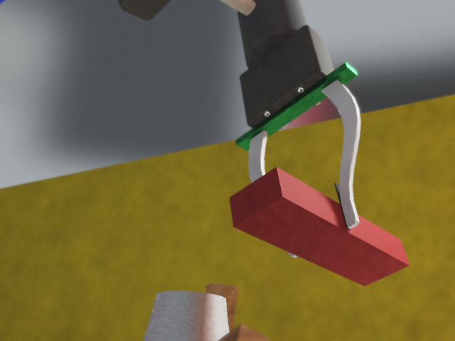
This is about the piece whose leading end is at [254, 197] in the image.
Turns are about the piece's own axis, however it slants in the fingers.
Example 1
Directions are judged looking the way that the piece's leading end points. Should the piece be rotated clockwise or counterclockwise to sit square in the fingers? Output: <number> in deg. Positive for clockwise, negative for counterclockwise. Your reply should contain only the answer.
-1
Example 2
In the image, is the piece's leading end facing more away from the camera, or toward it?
Toward
